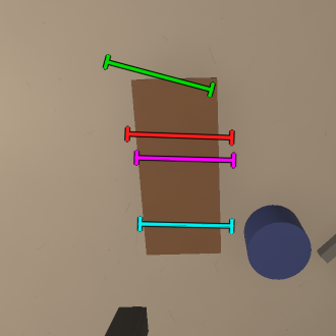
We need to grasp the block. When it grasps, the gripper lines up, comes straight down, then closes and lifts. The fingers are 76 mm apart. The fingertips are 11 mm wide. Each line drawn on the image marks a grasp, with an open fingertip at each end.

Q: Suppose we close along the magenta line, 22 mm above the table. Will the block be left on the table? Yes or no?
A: No
